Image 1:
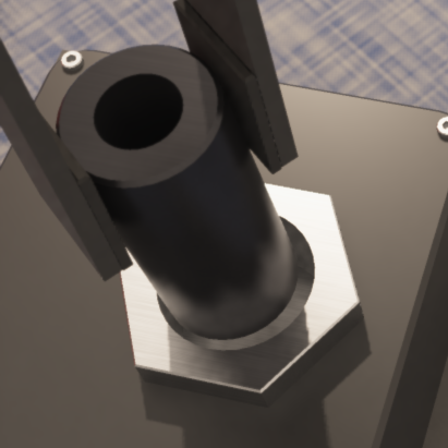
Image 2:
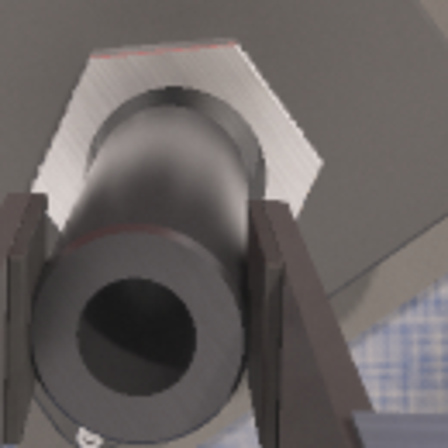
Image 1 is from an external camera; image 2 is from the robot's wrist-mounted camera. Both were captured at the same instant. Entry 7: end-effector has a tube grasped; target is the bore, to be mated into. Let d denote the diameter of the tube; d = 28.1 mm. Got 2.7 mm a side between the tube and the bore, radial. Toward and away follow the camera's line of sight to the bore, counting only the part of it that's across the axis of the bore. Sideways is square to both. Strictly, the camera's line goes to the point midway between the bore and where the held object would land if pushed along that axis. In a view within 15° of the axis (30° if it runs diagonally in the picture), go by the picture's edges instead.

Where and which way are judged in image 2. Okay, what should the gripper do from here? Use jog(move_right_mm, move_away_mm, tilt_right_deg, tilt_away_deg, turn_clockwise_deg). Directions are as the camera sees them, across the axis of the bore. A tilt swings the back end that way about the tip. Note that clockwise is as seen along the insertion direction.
jog(1.0, -0.4, 2, -1, 0)
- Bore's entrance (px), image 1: (235, 276)
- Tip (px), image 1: (231, 277)
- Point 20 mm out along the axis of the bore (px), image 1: (215, 230)
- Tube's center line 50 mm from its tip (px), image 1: (165, 158)
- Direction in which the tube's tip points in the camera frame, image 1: [0.05, 0.50, 0.86]
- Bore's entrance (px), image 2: (175, 177)
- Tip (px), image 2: (169, 182)
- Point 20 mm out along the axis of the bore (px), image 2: (173, 210)
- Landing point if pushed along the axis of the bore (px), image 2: (170, 179)
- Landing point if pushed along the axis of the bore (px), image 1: (233, 280)
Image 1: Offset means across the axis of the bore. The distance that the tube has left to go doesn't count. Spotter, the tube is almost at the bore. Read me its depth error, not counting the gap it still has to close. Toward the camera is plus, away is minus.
+0.6 mm
